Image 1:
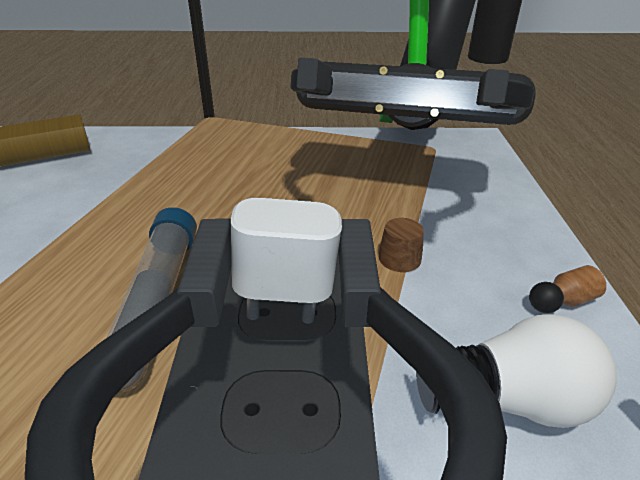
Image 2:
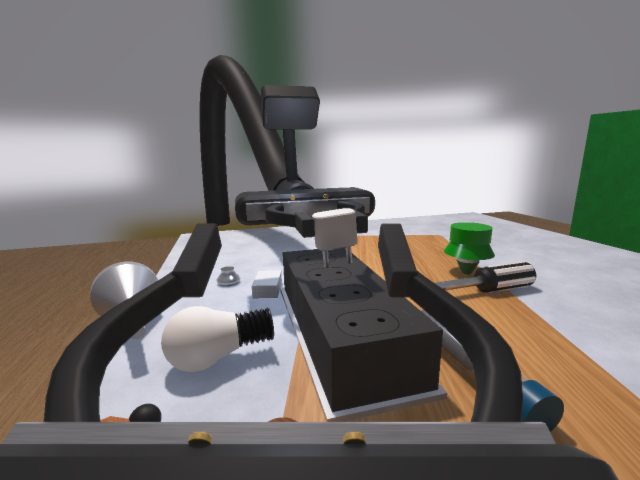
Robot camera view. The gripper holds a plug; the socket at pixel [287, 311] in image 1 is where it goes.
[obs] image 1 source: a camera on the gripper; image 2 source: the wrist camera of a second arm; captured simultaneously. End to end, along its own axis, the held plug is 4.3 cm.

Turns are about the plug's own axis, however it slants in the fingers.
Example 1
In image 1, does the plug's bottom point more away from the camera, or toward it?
Away
